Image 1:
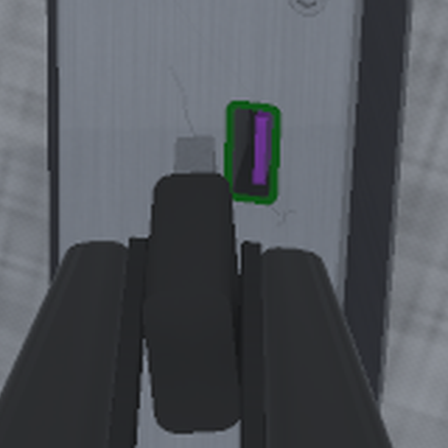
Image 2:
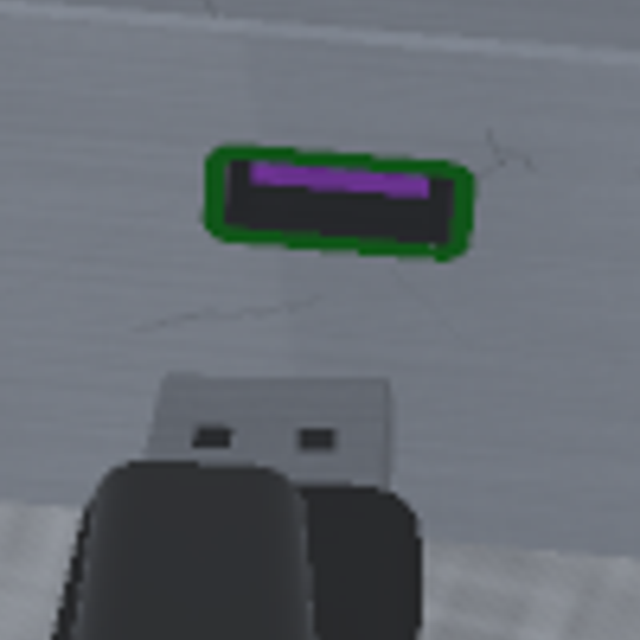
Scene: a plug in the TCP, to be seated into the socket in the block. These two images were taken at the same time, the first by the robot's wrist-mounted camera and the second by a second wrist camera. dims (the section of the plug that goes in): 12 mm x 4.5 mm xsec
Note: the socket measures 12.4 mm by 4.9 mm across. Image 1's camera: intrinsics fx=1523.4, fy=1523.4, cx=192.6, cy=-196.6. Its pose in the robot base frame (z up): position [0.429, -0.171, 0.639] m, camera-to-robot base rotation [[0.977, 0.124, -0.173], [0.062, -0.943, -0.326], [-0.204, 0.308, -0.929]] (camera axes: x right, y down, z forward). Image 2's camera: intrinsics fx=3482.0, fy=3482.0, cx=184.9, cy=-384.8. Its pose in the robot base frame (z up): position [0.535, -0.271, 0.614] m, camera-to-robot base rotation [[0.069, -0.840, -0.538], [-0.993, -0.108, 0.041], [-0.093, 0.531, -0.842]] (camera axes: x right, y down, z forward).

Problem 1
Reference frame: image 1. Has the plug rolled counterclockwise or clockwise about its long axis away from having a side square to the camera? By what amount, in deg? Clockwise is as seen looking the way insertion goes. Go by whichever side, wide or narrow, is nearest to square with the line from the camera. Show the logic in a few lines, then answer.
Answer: Across its leading end, its midline runs from (180, 181) to (217, 178)
Square to the camera, that would run from (180, 179) to (217, 181)
So it's rolled about 7° counterclockwise
Answer: 7° counterclockwise

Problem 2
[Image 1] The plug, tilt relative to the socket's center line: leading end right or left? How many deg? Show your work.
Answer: Leading end at (199, 180)
30 mm back along its center line: (193, 333)
If it were straight, that would be at (140, 338)
The difference has a component of 48.6 px right
At about 9.9 px/mm, that's 48.6 / 9.9 = 4.9 mm
Its rear end leans asin(4.9 / 30) = 9° that way, so its leading end points left
Answer: 9° left

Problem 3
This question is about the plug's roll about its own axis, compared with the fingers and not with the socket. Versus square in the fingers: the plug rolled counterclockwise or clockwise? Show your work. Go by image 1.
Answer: Across its leading end, its midline runs from (180, 181) to (217, 178)
Square in the fingers, that would run from (180, 179) to (217, 180)
So it's rolled about 7° counterclockwise
Answer: Counterclockwise

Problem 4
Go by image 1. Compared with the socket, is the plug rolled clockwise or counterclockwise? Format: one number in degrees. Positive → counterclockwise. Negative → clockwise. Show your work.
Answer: Across its leading end, its midline runs from (180, 181) to (217, 178)
Matched to the socket, that would run from (180, 179) to (217, 180)
So it's rolled about 7° counterclockwise
Answer: 7

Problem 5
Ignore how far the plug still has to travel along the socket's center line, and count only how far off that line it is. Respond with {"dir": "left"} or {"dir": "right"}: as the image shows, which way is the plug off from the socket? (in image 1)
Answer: {"dir": "left"}

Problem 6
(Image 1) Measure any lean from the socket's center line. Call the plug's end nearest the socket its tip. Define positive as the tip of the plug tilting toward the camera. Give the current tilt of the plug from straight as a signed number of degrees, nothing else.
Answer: -5

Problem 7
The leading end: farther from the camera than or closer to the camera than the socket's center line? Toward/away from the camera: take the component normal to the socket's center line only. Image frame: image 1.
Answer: Closer

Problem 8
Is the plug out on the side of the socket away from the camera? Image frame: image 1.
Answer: No
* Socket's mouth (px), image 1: (252, 153)
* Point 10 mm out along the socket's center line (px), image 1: (238, 196)
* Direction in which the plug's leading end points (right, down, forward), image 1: [0.02, -0.28, 0.96]
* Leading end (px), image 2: (278, 410)
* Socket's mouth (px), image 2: (338, 202)
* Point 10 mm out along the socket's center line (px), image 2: (327, 333)
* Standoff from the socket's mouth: 11.2 mm
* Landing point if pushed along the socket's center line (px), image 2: (292, 263)
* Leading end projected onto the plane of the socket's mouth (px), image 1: (216, 132)

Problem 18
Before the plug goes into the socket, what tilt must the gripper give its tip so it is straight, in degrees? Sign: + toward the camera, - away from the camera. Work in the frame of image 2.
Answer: +10°

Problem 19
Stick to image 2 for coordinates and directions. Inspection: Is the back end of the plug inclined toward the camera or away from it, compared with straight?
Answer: The back end is inclined 10° toward the camera.
